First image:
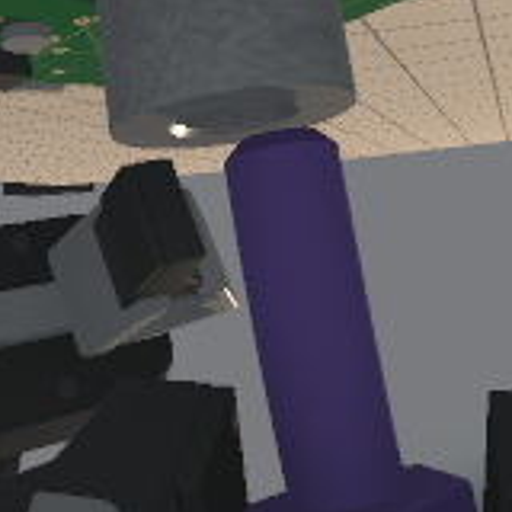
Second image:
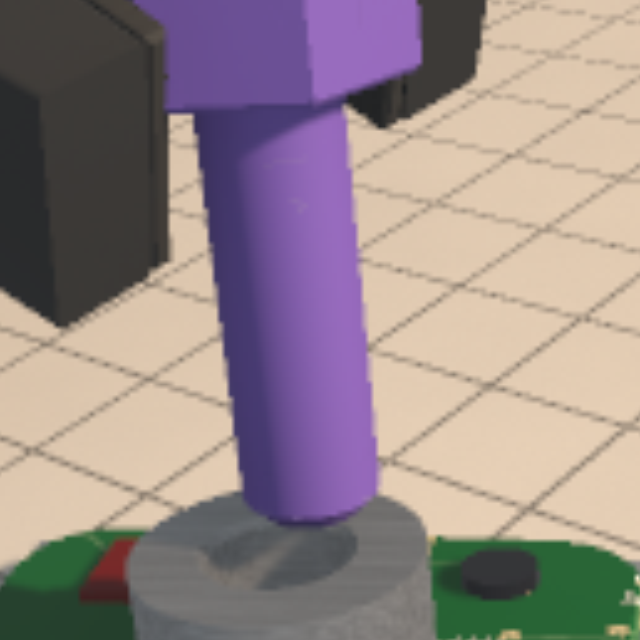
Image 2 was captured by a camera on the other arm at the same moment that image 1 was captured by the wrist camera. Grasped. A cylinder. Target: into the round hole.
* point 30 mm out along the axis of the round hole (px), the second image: (234, 197)
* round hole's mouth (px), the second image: (277, 550)
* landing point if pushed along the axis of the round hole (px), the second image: (316, 533)
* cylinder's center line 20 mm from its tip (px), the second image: (287, 277)
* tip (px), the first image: (278, 137)
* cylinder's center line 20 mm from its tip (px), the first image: (315, 339)
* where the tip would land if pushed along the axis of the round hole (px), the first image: (274, 113)
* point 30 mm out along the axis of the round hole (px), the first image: (289, 422)
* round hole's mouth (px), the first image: (234, 120)

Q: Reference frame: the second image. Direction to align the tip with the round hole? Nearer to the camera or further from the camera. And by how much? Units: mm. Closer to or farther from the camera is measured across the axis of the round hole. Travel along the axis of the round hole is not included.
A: 2.2 mm nearer

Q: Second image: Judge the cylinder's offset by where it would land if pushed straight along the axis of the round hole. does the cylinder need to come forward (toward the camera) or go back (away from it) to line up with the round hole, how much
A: forward, 2.2 mm

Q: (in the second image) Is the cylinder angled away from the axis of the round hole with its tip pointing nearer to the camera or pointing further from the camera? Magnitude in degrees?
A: 0 degrees
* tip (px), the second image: (313, 507)
